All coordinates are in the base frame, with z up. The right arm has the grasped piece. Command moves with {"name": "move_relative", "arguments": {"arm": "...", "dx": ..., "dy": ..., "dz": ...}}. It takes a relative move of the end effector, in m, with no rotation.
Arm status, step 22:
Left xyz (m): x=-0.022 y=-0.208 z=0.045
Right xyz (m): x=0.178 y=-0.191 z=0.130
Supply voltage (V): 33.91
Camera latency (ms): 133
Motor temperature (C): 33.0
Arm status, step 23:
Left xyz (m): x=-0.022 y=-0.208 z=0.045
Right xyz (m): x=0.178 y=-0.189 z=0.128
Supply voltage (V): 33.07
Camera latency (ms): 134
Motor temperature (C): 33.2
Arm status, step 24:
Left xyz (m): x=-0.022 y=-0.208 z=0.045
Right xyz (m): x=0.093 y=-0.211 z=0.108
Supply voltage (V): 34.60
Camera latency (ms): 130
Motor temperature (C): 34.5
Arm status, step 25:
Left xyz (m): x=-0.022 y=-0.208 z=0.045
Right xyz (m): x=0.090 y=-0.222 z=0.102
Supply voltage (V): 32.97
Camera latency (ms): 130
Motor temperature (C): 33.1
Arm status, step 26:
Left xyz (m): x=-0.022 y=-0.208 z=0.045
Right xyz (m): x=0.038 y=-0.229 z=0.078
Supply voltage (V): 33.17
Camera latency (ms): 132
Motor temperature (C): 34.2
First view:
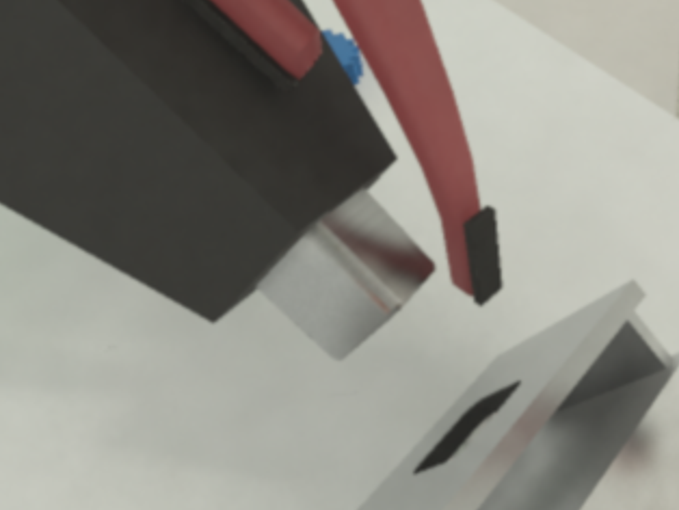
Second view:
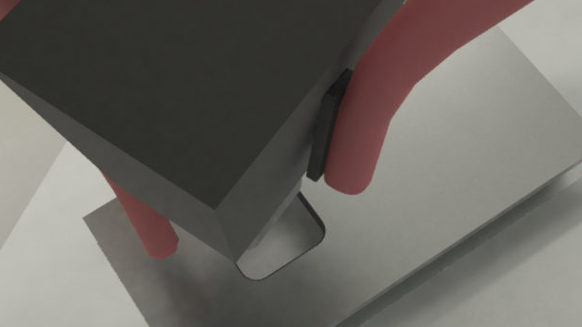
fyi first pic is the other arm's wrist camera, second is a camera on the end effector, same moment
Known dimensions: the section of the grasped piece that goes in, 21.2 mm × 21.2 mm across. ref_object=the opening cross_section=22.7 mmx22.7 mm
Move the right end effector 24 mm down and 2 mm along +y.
{"name": "move_relative", "arguments": {"arm": "right", "dx": 0.000, "dy": 0.002, "dz": -0.024}}

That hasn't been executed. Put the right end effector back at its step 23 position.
{"name": "move_relative", "arguments": {"arm": "right", "dx": 0.140, "dy": 0.040, "dz": 0.050}}

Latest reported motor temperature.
34.2 C
